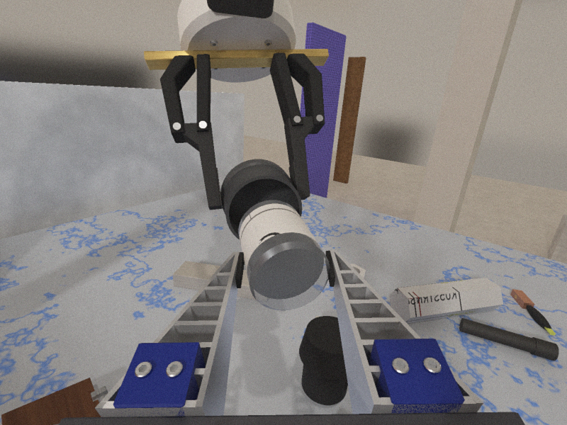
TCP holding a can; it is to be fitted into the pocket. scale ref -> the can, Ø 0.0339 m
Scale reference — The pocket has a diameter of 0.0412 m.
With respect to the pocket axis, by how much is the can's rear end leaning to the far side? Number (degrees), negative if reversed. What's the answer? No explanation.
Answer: 0
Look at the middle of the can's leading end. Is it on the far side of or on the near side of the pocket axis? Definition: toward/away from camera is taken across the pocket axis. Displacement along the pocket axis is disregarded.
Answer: Far side
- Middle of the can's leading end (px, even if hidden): (269, 227)
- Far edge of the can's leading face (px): (278, 249)
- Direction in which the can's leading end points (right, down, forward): [-0.22, -0.41, 0.88]
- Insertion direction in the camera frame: [-0.22, -0.41, 0.89]
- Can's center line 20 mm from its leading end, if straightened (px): (277, 246)
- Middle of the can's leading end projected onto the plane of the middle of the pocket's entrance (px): (265, 216)
